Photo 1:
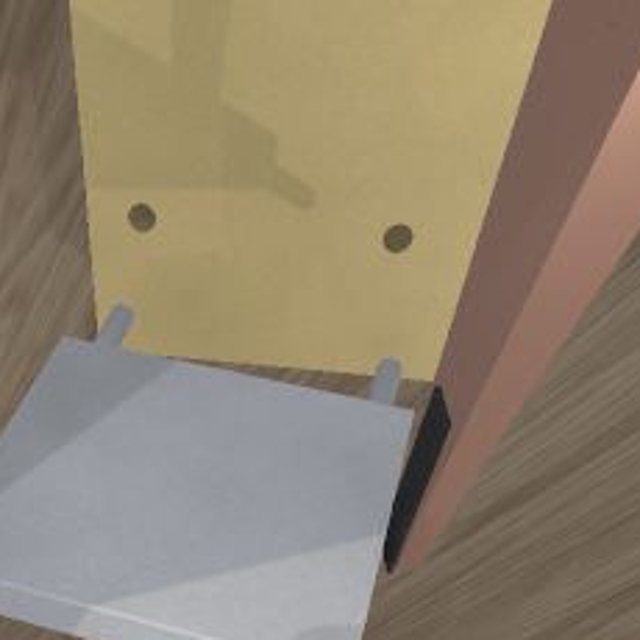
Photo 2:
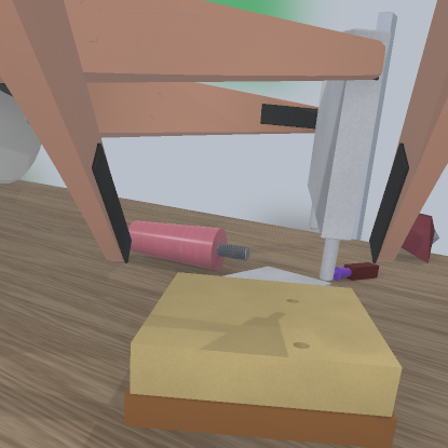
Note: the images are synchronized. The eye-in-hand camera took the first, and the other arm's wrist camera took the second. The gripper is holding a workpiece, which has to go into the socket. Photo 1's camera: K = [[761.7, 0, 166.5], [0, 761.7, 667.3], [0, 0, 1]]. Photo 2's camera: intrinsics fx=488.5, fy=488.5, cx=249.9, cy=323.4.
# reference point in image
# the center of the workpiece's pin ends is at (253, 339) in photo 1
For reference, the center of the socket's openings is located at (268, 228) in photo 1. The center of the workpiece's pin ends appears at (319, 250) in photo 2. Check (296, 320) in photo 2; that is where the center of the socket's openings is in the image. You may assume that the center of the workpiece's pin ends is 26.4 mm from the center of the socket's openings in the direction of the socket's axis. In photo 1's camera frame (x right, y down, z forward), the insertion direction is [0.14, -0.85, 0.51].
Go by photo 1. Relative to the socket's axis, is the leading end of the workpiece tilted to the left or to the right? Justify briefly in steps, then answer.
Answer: Leading end at (253, 339)
50 mm back along its center line: (163, 549)
If it were straight, that would be at (222, 560)
The difference has a component of 59.8 px to the left
At about 7.04 px/mm, that's 59.8 / 7.04 = 8.5 mm
Its back end leans asin(8.5 / 50) = 10° that way, so its leading end points to the right
Answer: Right
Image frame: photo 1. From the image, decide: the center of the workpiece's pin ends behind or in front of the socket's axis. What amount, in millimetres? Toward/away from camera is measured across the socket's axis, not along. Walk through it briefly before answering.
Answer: Photo 1: leading end at (253, 339), socket at (268, 228)
Photo 2: leading end at (319, 250), socket at (296, 320)
Let g be the gap along the axis, d the offset away from photo 1's camera, and s the offset to the right in photo 1
s ≈ 0.1 mm
In photo 1 it looks 16.8 mm out along the axis: 0.48 g + 0.88 d = 16.8
In photo 2 it looks 25.1 mm out along the axis: 0.95 g + 0.03 d + 0.32 s = 25.1
Solving: g = 26.2 mm, d = 4.8 mm
Answer: Behind, 4.8 mm
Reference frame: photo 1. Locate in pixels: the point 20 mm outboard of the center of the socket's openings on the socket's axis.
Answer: (259, 291)
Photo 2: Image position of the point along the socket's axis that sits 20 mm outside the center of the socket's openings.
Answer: (303, 267)
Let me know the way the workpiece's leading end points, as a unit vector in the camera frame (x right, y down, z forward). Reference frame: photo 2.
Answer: [-0.08, 0.86, 0.50]
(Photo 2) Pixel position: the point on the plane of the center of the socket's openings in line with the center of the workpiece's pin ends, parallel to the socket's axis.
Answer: (309, 321)
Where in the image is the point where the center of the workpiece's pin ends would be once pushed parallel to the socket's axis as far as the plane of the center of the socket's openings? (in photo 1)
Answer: (265, 253)
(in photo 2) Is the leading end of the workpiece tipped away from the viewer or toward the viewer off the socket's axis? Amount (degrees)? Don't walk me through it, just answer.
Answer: Away, 10°
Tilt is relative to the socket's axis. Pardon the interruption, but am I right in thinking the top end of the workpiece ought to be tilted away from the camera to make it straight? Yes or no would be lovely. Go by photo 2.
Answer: Yes
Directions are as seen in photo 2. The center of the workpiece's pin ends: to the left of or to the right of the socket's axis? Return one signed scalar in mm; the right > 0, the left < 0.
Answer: 4.7
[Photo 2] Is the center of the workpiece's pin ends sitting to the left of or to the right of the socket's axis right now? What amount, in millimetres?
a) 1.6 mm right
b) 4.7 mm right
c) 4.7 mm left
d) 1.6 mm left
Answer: b
